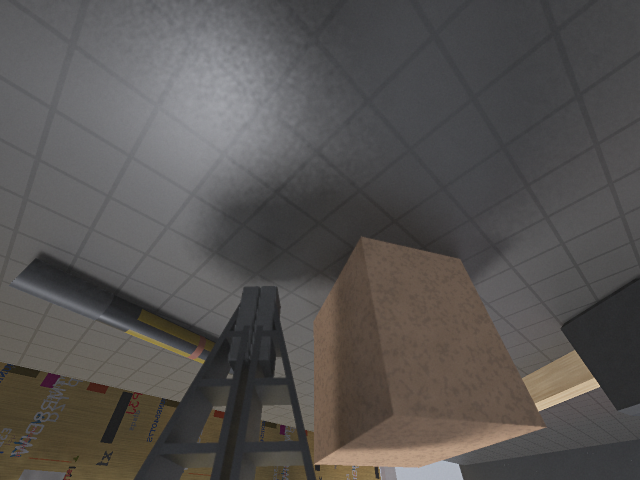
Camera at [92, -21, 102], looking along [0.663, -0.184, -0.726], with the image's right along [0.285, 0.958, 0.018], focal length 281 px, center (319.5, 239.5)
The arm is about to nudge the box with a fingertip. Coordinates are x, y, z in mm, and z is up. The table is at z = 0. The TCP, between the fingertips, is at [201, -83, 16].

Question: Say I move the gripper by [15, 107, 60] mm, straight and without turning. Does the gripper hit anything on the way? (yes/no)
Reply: yes

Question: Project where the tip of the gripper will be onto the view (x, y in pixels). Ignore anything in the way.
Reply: [559, 416]

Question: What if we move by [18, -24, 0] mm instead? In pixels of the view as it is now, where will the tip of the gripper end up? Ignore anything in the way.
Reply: [238, 322]

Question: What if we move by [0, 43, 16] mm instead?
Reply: [347, 309]

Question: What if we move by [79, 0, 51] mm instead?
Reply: [309, 448]
